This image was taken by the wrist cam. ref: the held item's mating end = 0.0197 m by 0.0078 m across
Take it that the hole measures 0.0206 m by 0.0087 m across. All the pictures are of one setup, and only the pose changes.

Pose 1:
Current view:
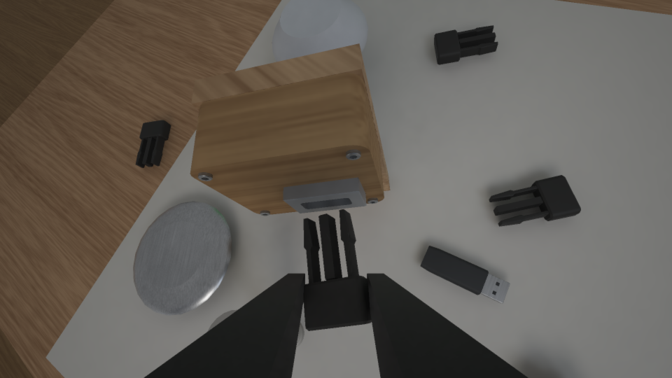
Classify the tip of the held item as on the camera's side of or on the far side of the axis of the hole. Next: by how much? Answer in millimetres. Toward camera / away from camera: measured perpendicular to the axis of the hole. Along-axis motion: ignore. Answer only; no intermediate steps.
0 mm

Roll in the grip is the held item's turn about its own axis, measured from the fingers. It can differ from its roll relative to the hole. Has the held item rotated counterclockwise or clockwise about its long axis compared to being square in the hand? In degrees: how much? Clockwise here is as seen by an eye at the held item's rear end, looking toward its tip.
22 deg counterclockwise
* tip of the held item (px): [326, 216]
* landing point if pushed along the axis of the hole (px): [326, 203]
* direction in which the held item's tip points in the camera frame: [-0.12, -0.92, 0.38]

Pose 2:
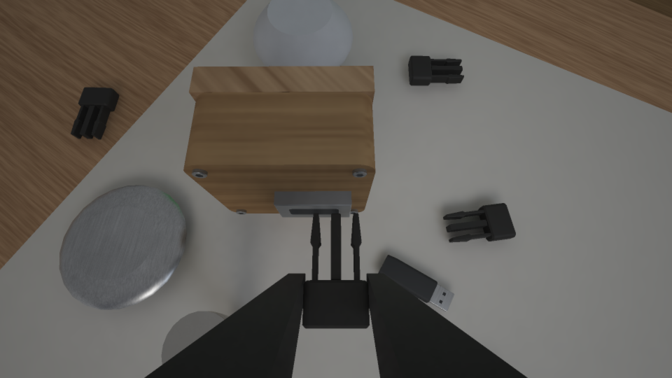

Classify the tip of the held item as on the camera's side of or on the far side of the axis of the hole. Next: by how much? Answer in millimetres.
5 mm to the camera's side

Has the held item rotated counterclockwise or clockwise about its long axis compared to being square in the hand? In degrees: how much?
0 deg
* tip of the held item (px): [336, 215]
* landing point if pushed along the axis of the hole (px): [335, 209]
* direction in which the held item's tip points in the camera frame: [0.00, -0.94, 0.35]

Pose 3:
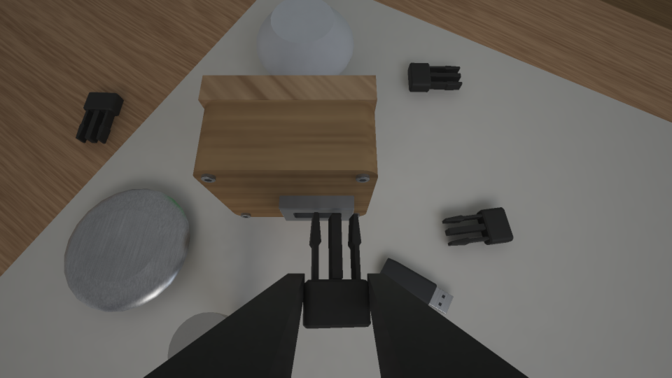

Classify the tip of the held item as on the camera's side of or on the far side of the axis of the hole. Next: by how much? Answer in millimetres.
8 mm to the camera's side

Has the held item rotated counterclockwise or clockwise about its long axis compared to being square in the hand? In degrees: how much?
11 deg clockwise
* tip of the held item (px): [334, 215]
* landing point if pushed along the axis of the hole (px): [334, 210]
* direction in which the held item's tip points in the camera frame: [-0.02, -0.93, 0.38]

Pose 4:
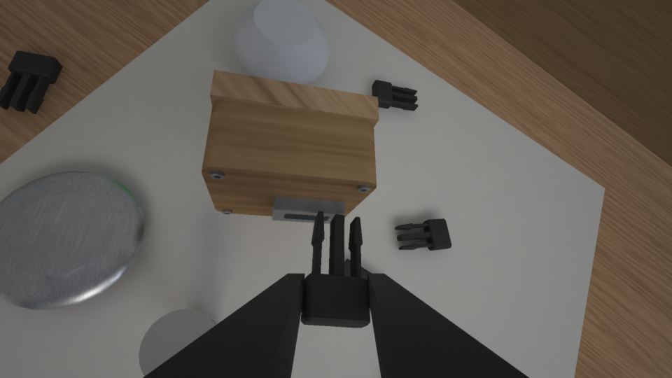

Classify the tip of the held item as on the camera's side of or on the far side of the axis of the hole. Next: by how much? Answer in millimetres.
12 mm to the camera's side

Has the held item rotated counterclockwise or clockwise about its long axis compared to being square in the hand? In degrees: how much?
16 deg clockwise
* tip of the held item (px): [337, 218]
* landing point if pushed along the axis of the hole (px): [337, 210]
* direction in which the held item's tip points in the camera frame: [0.02, -0.85, 0.53]

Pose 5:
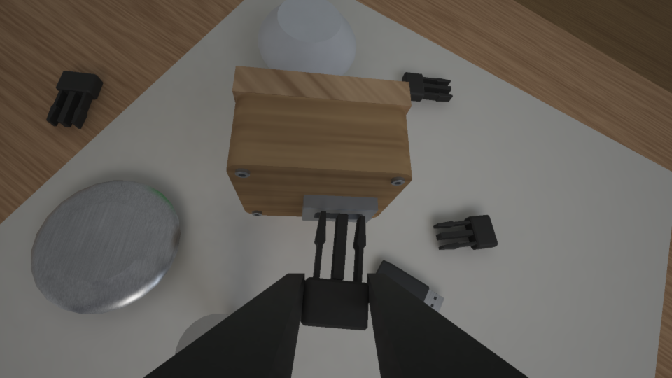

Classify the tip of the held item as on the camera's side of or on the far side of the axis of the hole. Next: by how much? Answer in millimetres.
8 mm to the camera's side

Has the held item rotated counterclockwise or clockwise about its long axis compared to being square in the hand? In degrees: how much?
9 deg clockwise
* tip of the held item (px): [342, 216]
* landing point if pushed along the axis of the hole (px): [341, 210]
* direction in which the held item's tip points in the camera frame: [0.08, -0.93, 0.36]
